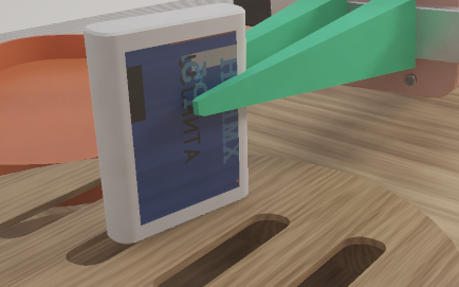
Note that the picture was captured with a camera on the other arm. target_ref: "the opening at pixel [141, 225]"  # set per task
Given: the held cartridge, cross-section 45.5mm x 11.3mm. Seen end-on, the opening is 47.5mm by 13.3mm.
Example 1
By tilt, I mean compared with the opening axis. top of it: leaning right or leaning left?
right
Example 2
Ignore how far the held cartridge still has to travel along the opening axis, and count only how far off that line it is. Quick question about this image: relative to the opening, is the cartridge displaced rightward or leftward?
It's displaced rightward.
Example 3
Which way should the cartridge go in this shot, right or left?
It should go left.
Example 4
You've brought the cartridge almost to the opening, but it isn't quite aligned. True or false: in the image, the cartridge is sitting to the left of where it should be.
False
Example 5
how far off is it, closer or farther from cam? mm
farther, 1.5 mm
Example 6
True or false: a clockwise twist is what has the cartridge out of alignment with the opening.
True
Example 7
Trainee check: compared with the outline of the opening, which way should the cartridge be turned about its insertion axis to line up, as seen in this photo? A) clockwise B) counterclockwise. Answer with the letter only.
B
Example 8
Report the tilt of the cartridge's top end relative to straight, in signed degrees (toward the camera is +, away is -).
+3.9°
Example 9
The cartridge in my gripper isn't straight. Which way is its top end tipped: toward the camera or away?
Toward the camera.
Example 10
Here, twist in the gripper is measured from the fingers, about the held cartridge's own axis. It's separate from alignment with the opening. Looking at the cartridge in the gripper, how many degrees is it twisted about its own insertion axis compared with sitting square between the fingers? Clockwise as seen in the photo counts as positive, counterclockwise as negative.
11.2°
